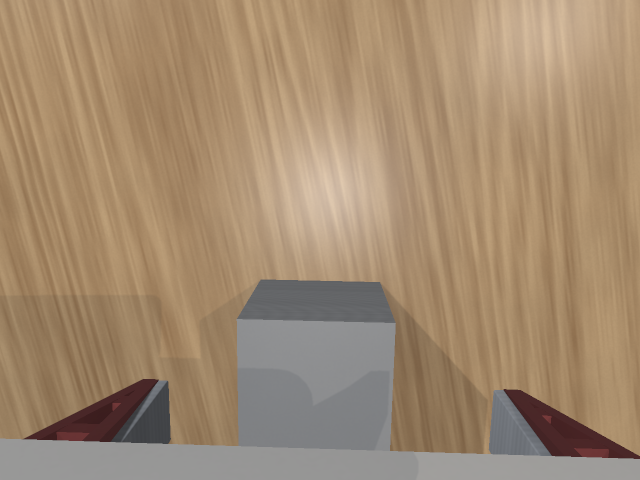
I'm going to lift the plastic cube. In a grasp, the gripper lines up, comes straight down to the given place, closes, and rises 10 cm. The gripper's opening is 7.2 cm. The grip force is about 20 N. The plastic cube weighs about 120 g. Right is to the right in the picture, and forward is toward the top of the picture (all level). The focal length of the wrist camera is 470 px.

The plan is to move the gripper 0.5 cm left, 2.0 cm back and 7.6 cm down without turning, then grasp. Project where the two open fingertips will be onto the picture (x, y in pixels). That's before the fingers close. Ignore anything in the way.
(225, 354) and (409, 359)

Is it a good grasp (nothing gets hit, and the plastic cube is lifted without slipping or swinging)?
Yes.

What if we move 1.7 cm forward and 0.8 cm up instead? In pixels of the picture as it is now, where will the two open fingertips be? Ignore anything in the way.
(153, 352) and (507, 361)

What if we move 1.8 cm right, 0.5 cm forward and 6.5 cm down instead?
(281, 302) and (483, 307)

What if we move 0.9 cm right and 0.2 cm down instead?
(209, 406) and (526, 416)

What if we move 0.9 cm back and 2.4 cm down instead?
(201, 393) and (459, 401)

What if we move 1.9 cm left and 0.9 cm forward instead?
(83, 369) and (405, 378)

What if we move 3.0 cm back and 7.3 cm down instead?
(238, 383) and (423, 388)

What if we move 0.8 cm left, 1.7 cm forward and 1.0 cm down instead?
(148, 323) and (448, 331)

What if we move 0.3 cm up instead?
(165, 417) and (495, 427)
